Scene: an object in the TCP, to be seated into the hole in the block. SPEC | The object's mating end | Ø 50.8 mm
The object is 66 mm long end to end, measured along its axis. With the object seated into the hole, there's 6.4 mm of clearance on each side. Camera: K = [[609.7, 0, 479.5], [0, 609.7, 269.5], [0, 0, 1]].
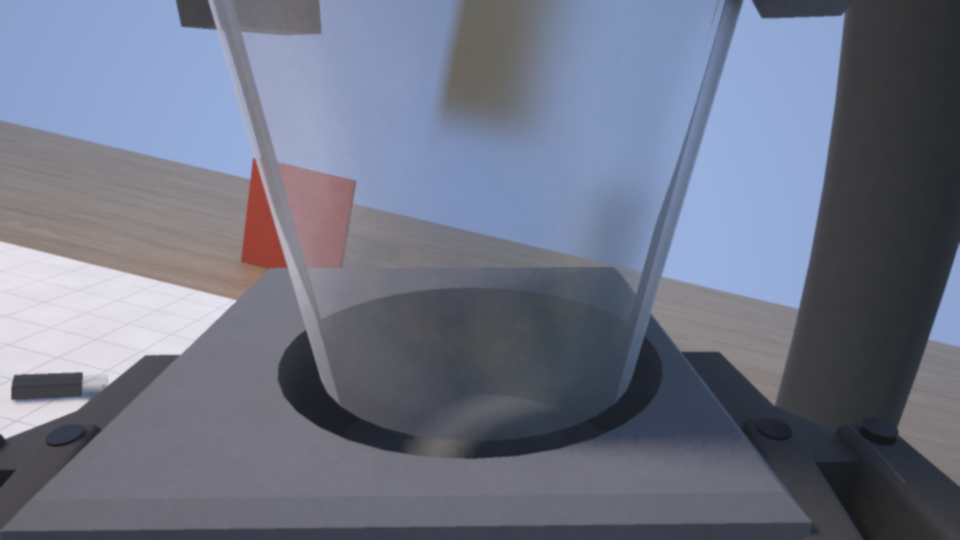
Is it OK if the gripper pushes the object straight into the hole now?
Yes. It's lined up and straight, so slide it straight in.
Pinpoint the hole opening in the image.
[471, 348]
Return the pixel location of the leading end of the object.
[476, 354]
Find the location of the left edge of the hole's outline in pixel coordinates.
[286, 349]
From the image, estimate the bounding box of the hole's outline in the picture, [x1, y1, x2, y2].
[278, 287, 661, 457]
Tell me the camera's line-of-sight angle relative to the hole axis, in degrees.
65°
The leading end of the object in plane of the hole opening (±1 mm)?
Yes
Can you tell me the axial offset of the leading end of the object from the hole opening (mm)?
0.1 mm
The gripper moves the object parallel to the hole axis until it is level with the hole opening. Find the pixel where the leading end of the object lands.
[476, 355]
